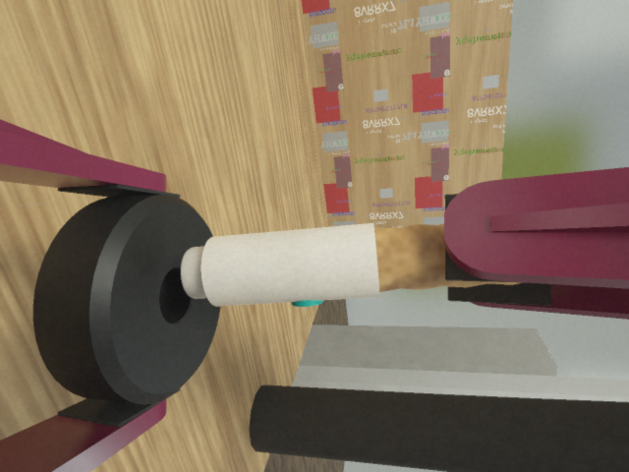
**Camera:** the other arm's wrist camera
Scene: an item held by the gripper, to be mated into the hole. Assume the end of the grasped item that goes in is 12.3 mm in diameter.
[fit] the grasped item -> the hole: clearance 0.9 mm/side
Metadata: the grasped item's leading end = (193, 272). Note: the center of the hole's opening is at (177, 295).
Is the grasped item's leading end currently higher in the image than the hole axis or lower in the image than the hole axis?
Higher
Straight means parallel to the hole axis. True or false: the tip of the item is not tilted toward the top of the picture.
True
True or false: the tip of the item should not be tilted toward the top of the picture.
False
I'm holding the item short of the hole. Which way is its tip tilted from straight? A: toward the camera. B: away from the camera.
A
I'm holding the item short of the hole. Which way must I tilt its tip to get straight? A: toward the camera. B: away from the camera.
B
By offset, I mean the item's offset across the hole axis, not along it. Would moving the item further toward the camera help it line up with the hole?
No
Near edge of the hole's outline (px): (160, 295)
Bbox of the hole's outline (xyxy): [160, 267, 192, 322]
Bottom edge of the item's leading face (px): (193, 297)
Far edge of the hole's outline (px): (192, 294)
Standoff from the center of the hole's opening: 7 mm
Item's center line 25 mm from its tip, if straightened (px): (293, 274)
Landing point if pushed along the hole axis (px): (165, 272)
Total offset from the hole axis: 8 mm
